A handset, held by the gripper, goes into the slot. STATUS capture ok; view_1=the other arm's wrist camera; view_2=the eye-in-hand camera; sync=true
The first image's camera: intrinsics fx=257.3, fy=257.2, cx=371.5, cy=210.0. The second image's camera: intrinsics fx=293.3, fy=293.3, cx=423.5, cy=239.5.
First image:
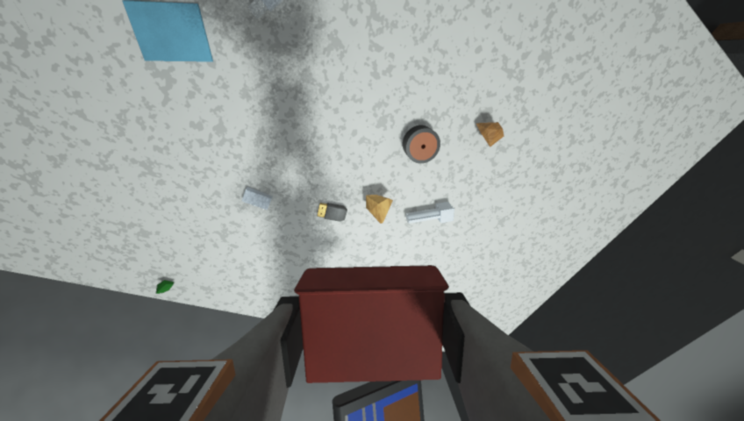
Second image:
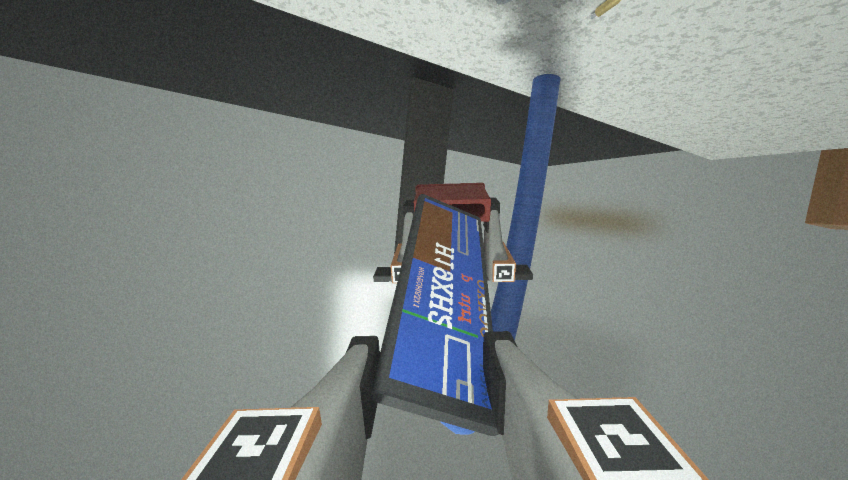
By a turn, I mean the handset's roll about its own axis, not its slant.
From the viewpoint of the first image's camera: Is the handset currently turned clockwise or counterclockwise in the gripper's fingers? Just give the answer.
counterclockwise

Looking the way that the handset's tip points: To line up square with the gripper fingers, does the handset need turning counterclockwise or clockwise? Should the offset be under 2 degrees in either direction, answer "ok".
counterclockwise
